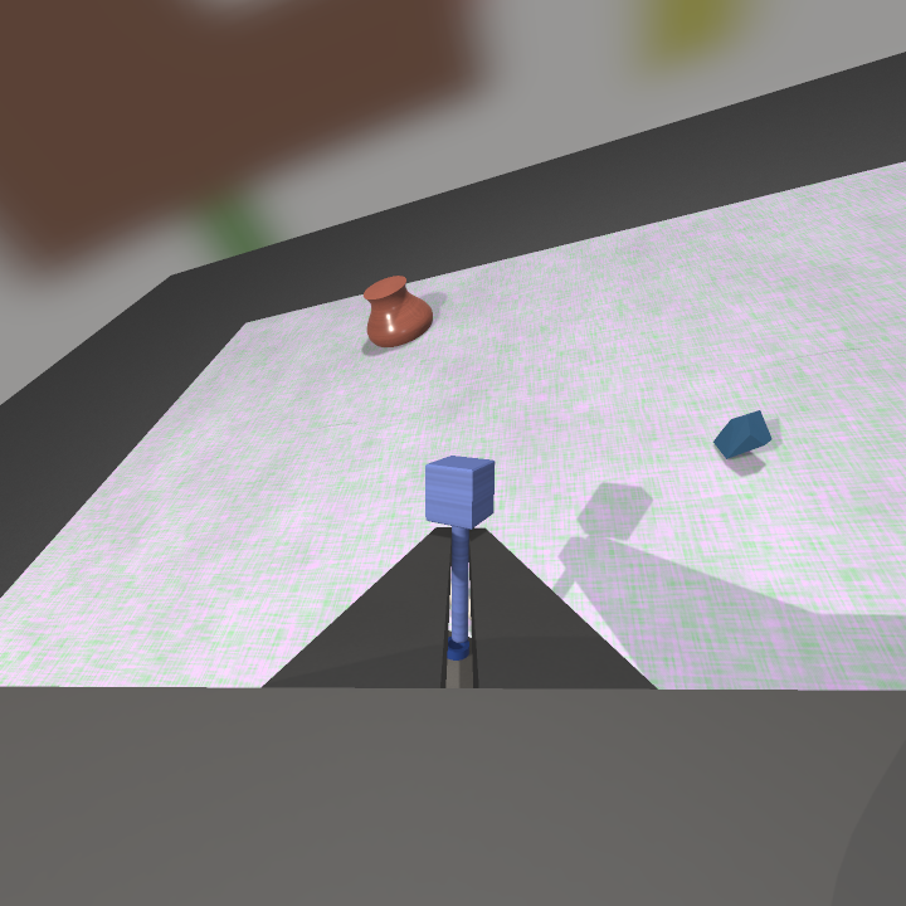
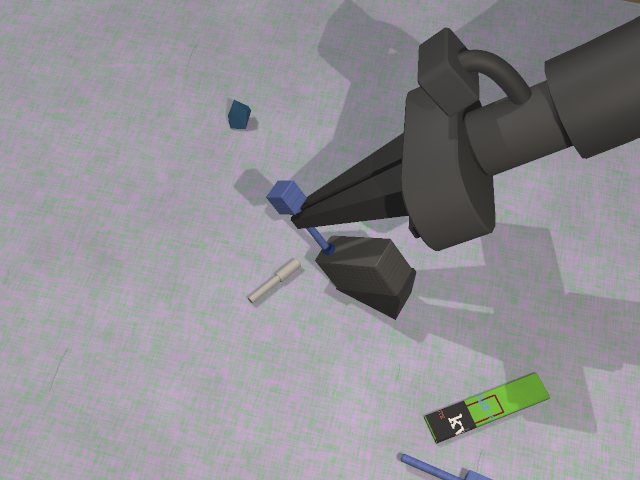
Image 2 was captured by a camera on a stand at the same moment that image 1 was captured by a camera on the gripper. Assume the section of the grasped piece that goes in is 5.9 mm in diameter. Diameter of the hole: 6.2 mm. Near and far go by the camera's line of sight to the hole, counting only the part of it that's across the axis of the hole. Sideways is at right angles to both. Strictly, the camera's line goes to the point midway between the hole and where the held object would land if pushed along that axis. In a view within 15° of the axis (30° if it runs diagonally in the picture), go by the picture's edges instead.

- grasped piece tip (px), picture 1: (459, 639)
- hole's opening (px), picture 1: (456, 643)
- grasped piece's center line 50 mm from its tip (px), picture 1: (460, 507)
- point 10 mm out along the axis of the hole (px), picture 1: (456, 618)
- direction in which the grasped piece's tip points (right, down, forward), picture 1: [-0.01, 0.98, 0.19]
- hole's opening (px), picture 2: (328, 247)
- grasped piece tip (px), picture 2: (325, 247)
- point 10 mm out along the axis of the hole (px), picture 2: (321, 239)
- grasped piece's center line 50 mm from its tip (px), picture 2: (290, 203)
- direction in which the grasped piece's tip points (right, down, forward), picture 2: [0.52, 0.66, 0.55]
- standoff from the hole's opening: 0.1 mm
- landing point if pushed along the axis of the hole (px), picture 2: (326, 247)
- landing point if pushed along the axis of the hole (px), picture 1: (459, 640)
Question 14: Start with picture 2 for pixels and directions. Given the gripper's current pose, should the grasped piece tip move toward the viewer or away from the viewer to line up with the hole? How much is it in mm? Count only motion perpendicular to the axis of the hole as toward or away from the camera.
toward, 2.1 mm
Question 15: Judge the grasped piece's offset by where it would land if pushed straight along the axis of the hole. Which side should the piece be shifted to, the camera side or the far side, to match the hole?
The camera side, 2.1 mm.
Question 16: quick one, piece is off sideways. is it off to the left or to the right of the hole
to the left
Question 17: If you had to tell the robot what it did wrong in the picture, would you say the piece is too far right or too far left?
I'd say it's too far left.
